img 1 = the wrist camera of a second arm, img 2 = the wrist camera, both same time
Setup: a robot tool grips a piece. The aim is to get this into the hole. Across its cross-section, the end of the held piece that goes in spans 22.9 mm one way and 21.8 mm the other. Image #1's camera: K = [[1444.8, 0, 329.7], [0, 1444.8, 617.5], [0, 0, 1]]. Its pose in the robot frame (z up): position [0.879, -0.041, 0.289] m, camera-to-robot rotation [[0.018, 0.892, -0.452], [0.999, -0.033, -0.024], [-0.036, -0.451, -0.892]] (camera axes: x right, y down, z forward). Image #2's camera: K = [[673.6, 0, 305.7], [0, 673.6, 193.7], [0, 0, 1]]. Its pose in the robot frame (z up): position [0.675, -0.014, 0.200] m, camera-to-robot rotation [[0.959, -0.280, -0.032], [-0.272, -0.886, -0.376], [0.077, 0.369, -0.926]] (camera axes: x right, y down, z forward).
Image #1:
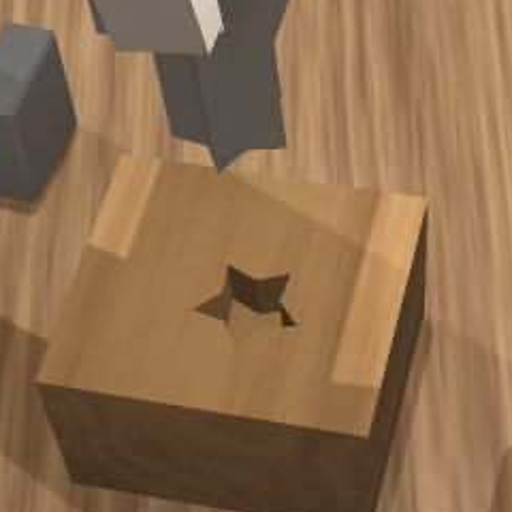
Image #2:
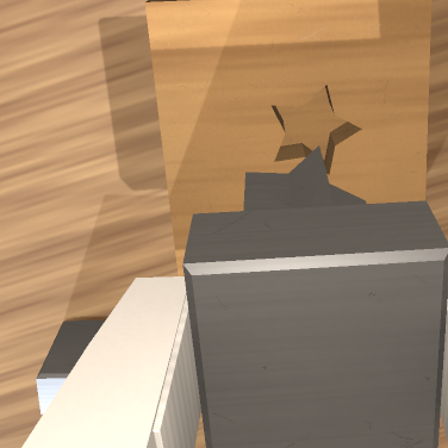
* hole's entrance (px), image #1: [248, 304]
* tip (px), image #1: [233, 128]
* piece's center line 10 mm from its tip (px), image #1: [226, 86]
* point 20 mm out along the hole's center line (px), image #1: [240, 241]
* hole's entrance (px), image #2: [312, 131]
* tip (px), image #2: [300, 204]
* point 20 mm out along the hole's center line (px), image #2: [320, 157]
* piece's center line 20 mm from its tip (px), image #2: [307, 258]
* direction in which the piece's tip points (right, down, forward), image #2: [-0.06, -0.42, 0.91]
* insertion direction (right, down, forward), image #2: [-0.08, -0.37, 0.93]
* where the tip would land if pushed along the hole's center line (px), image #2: [288, 134]
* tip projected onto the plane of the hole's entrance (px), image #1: [253, 282]
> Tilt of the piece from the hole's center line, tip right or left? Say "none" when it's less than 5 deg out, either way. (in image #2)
none
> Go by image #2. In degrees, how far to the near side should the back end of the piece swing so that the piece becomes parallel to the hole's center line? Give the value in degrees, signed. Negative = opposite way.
+3
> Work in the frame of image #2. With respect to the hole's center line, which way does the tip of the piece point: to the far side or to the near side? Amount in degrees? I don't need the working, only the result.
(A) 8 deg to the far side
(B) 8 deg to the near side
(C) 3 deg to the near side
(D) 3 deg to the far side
C
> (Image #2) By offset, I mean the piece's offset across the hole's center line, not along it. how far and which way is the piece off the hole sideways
6.1 mm left
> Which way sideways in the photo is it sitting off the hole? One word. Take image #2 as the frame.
left
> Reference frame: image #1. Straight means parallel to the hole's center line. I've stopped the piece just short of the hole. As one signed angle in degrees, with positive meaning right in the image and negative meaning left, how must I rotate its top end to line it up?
2°
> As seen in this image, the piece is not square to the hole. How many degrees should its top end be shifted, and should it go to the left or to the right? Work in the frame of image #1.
2 degrees, to the right
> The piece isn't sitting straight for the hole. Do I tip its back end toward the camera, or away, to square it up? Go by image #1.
Toward
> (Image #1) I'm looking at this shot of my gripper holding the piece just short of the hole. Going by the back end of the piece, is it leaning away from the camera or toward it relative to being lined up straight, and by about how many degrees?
Away from the camera, 2°
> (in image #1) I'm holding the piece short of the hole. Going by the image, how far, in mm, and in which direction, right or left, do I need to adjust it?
1.7 mm, left
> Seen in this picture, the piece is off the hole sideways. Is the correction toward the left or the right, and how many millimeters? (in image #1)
Toward the left, 1.7 mm
